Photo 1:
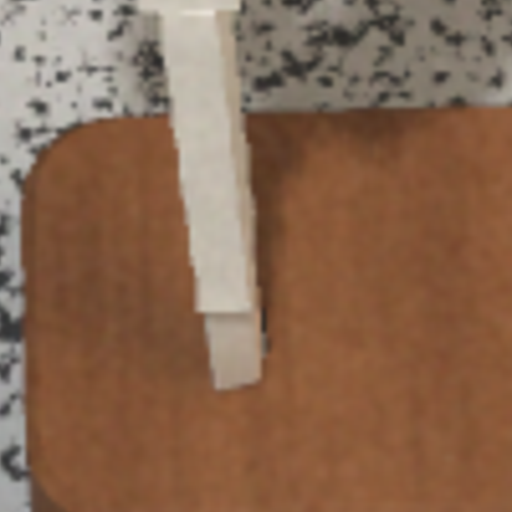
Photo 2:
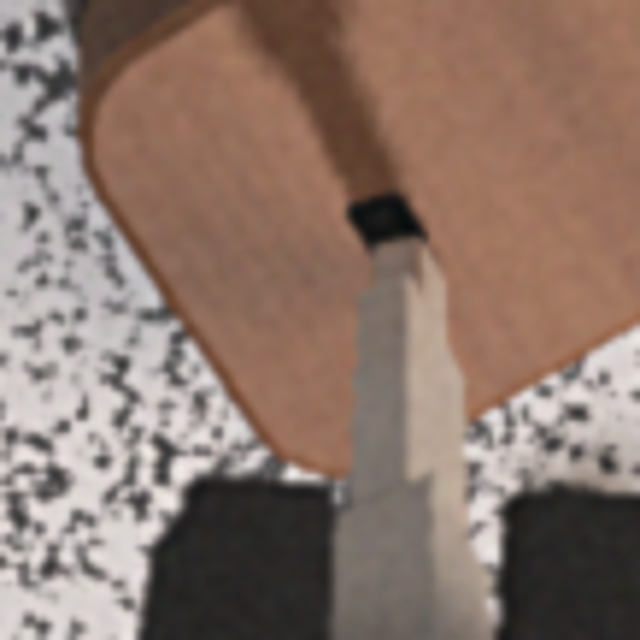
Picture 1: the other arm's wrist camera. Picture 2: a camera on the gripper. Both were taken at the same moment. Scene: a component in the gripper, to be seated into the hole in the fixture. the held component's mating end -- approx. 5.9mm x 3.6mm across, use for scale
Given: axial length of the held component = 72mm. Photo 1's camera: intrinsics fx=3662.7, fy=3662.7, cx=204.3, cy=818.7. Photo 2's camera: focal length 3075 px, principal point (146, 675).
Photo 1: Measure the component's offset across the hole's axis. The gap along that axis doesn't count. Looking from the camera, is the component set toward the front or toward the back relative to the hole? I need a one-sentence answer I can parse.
It is set toward the front.
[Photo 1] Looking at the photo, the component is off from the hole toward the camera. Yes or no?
Yes
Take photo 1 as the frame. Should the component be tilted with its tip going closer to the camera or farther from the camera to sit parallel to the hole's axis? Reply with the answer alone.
farther
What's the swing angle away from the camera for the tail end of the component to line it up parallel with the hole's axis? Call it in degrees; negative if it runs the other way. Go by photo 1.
-2
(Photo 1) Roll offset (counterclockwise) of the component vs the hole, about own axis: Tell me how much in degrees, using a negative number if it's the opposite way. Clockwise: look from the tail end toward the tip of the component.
-4
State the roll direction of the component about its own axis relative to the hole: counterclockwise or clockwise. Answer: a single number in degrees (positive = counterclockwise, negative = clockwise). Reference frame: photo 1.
-4
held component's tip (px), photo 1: (238, 359)
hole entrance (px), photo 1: (238, 332)
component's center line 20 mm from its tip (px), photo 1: (218, 196)
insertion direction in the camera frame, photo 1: [0.00, 0.42, 0.91]
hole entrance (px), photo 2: (390, 231)
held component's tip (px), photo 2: (411, 271)
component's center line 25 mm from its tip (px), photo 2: (410, 414)
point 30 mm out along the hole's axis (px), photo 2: (431, 397)
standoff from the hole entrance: 1.0 mm
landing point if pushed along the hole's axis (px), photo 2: (410, 266)
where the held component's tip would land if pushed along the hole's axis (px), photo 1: (238, 366)
